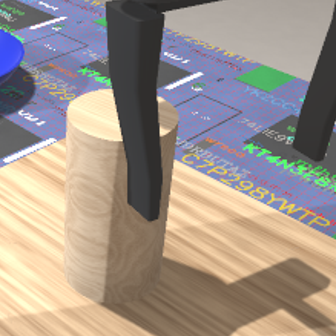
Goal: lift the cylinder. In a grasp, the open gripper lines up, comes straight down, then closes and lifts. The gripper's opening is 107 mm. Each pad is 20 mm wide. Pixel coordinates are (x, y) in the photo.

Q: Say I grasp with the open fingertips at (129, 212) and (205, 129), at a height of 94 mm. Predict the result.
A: It slips out as the fingers close.
